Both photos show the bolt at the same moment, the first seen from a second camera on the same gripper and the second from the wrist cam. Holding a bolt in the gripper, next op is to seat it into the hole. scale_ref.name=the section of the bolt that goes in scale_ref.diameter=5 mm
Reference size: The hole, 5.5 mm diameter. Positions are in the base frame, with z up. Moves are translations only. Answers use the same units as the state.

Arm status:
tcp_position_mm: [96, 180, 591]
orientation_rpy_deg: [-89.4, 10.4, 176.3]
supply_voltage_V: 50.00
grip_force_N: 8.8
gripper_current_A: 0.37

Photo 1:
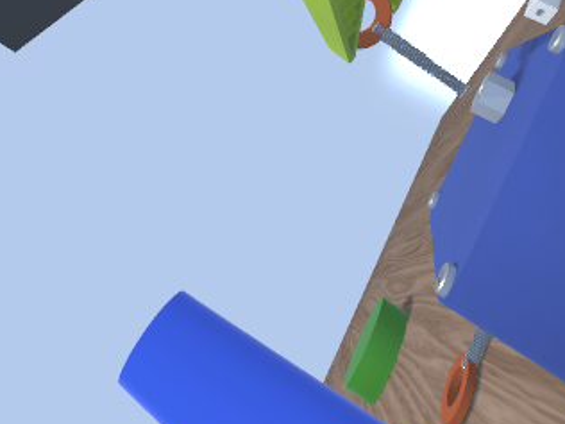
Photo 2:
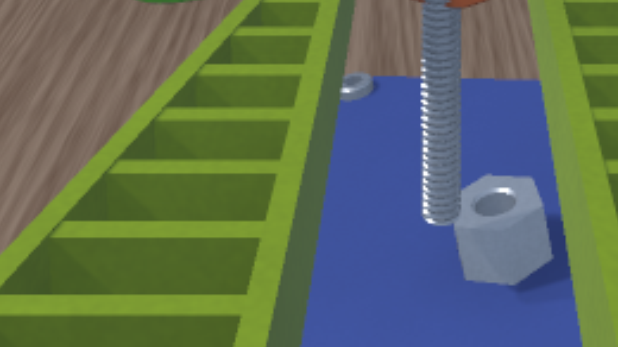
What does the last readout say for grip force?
8.8 N
